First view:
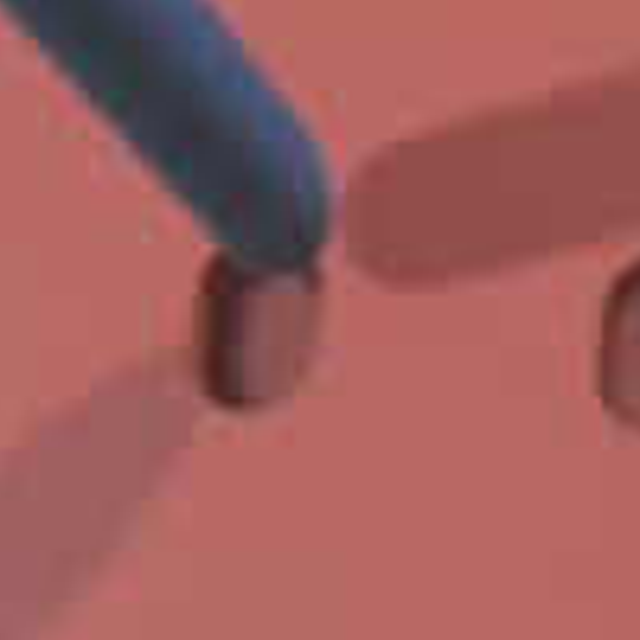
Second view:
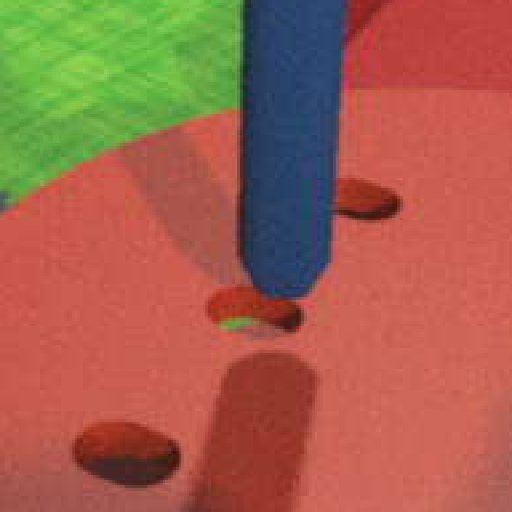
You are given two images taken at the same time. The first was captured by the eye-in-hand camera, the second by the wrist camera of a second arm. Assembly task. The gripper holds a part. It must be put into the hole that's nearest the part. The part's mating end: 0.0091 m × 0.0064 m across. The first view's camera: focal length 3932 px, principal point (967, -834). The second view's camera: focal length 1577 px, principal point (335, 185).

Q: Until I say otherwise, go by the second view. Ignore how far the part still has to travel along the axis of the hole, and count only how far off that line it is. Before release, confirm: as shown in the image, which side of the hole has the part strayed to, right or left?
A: Right

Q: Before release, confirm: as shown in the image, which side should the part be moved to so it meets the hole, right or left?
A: Left

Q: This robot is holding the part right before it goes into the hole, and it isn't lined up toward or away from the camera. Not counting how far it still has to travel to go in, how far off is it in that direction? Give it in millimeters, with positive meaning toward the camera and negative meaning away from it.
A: +4.2 mm

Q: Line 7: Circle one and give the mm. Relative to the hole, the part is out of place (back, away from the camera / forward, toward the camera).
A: Forward, toward the camera, 4.2 mm

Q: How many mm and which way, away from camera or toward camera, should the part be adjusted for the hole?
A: 4.2 mm away from the camera.

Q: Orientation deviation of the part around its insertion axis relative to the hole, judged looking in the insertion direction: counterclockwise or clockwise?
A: counterclockwise

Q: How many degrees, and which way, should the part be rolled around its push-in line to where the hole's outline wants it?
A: 21° clockwise.

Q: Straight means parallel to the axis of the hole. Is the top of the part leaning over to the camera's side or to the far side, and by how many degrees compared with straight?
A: To the far side, 2 degrees.

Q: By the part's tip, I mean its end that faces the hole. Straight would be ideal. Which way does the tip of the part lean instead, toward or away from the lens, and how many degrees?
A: Toward the lens, 2°
